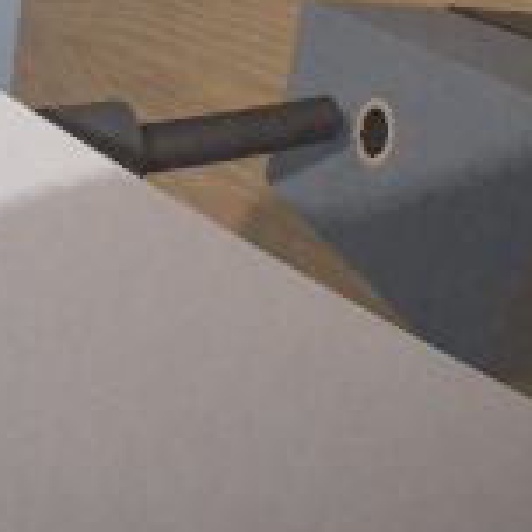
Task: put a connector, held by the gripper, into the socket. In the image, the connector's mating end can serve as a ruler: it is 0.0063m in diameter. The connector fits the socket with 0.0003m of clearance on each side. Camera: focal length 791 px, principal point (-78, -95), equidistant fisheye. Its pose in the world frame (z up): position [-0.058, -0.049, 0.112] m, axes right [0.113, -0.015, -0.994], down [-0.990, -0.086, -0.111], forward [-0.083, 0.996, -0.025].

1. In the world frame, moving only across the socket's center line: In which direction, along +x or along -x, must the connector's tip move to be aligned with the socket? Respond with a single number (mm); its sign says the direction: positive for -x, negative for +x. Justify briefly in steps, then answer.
Move down in the image ≈ 2.0 mm, along [-0.95, -0.32, 0.00]
Move farther from the camera ≈ 0.2 mm, along [-0.32, 0.95, 0.00]
x: 2.0 × -0.95 + 0.2 × -0.32 = -2.0 mm
=> 2.0
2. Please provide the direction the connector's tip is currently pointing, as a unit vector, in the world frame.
[0.16, 0.06, -0.98]
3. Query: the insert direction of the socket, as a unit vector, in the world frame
[0.00, 0.00, -1.00]
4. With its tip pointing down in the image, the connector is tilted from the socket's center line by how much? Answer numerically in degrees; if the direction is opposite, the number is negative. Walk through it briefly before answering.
Tip at (333, 116)
30 mm back along its center line: (126, 151)
If it were straight, that would be at (126, 108)
The difference has a component of 42.6 px down in the image
At about 8.12 px/mm, that's 42.6 / 8.12 = 5.2 mm
Its rear end leans asin(5.2 / 30) = 10° that way, so its tip points up in the image
=> -10
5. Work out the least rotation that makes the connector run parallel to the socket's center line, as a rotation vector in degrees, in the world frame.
[-4, 9, 0]
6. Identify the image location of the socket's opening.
(374, 132)
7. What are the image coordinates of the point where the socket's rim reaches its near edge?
(388, 132)
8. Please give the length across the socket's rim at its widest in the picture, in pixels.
50
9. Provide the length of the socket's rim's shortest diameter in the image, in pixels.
27
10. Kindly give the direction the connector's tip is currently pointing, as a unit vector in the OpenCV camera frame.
[1.00, -0.06, 0.07]
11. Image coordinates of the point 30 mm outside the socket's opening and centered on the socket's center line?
(179, 127)
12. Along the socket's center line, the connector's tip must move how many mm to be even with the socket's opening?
7.2 mm
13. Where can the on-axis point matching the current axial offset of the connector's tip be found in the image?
(332, 131)
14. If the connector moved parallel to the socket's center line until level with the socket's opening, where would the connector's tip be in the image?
(376, 117)
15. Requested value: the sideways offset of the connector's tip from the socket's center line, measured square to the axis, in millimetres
2.0
